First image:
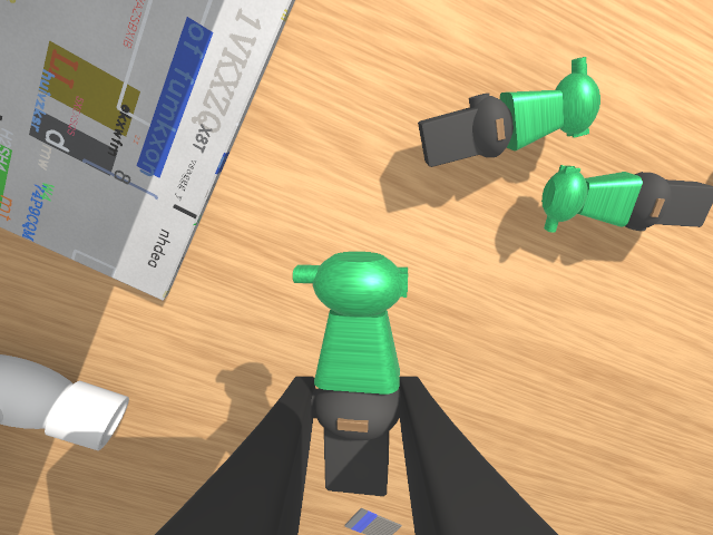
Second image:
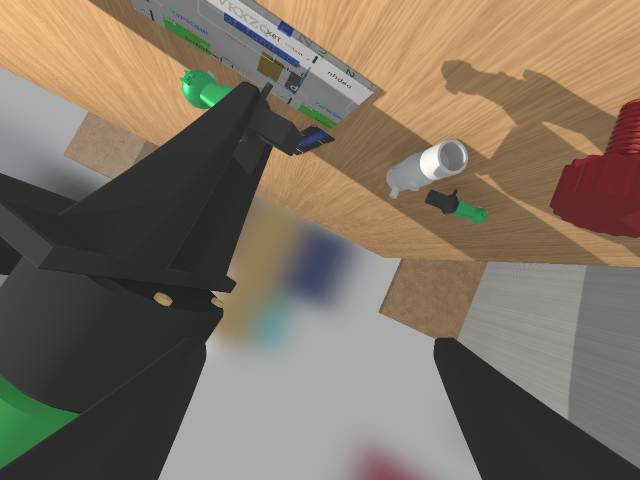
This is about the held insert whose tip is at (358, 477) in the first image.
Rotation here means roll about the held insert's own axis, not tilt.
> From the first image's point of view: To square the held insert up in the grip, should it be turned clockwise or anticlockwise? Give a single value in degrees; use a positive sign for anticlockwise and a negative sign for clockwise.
7.0
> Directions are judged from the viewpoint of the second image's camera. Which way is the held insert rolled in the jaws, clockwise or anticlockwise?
anticlockwise
